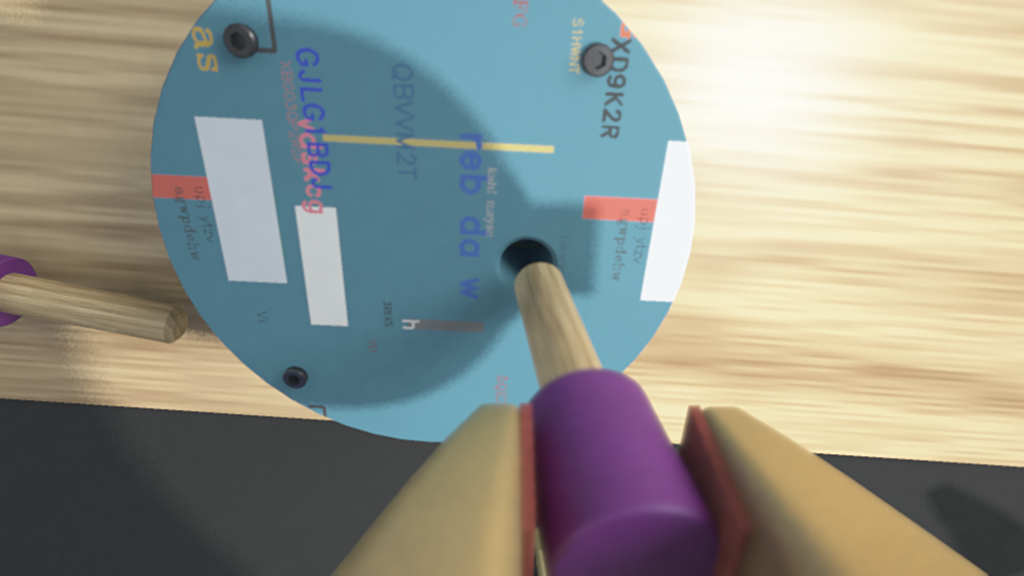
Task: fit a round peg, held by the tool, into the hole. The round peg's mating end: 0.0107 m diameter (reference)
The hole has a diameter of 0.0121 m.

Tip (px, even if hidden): [537, 281]
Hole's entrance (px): [526, 265]
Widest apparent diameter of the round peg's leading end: 34 px
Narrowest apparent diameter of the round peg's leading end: 30 px
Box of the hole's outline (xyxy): [499, 240, 553, 289]
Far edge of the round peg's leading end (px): [538, 296]
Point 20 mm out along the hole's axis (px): [528, 309]
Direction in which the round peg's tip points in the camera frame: [-0.11, -0.46, 0.88]
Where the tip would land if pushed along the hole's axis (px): [537, 275]

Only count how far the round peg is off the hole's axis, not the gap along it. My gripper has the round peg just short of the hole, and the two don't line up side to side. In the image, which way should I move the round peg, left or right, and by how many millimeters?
Left, 2 mm

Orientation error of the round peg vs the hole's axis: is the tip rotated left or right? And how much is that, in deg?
Left, 7 degrees

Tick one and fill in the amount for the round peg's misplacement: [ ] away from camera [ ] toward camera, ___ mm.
Away from camera, 2 mm

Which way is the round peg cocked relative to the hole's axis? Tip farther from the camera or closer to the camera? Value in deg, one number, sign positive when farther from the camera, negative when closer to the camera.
-1
